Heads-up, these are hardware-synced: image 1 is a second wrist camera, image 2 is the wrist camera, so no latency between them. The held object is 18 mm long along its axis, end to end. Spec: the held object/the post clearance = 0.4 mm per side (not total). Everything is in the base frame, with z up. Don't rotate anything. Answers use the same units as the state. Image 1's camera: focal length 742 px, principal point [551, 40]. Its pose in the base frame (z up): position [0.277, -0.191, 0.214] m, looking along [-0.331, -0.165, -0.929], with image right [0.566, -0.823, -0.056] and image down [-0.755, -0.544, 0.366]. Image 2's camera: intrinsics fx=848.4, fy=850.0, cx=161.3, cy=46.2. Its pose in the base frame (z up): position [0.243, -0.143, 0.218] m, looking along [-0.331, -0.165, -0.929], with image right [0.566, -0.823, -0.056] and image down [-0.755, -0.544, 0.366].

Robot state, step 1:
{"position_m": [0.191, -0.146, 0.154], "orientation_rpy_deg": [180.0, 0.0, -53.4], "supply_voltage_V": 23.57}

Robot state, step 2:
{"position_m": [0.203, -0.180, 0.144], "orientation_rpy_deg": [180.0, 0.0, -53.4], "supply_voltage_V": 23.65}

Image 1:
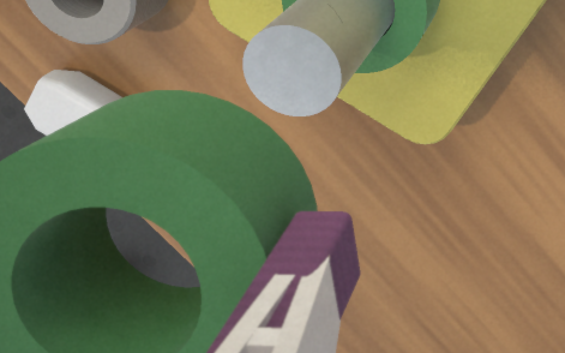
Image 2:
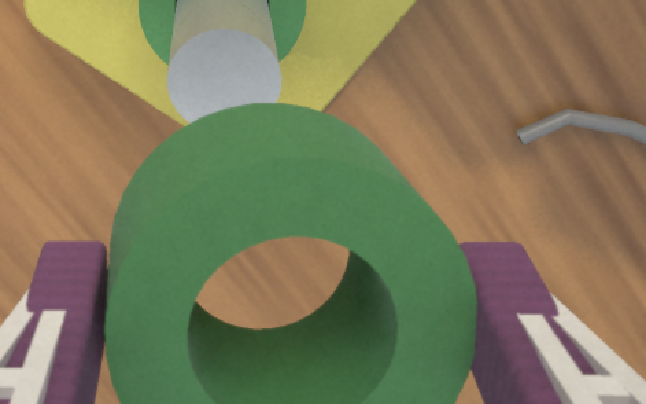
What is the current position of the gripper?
[0.203, -0.180, 0.144]

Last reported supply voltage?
23.65 V
